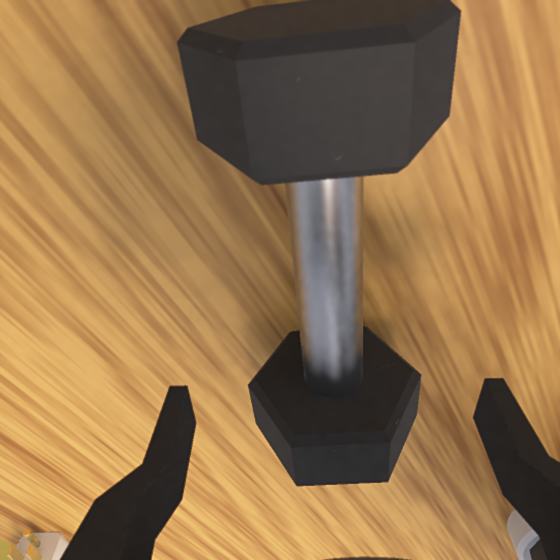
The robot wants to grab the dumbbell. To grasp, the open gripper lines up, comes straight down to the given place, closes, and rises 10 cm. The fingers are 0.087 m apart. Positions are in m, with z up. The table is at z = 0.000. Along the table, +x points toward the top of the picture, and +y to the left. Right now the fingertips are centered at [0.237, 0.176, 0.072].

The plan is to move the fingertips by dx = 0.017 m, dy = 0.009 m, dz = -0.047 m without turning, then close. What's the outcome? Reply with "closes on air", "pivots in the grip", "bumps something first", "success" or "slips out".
success

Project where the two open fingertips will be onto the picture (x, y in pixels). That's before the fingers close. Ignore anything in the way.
[181, 271] and [421, 263]

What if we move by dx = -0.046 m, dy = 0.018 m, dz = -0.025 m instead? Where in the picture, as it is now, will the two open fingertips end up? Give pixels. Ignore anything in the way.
[169, 429] and [383, 425]

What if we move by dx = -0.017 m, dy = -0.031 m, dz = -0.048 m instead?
[291, 339] and [506, 333]

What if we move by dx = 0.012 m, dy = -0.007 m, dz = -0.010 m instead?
[216, 354] and [500, 347]
